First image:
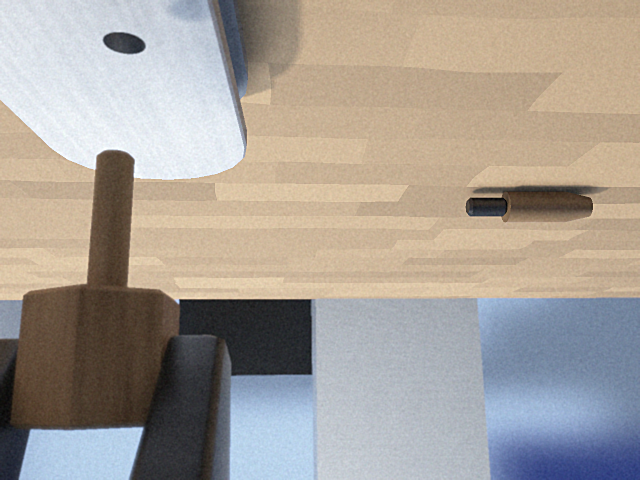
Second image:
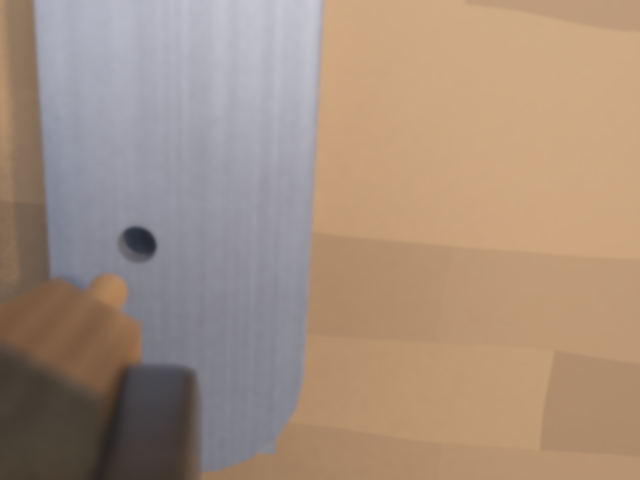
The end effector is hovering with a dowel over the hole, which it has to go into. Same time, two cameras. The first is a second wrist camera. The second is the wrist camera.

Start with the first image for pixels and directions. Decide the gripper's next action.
It's lined up and straight, so push it straight in.
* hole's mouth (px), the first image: (124, 43)
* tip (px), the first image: (116, 154)
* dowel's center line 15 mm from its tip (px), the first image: (107, 289)
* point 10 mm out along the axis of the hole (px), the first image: (119, 123)
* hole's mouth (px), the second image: (137, 244)
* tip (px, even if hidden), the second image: (109, 289)
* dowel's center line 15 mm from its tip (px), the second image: (66, 354)
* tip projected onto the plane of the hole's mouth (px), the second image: (137, 246)
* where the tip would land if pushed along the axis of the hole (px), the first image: (123, 42)
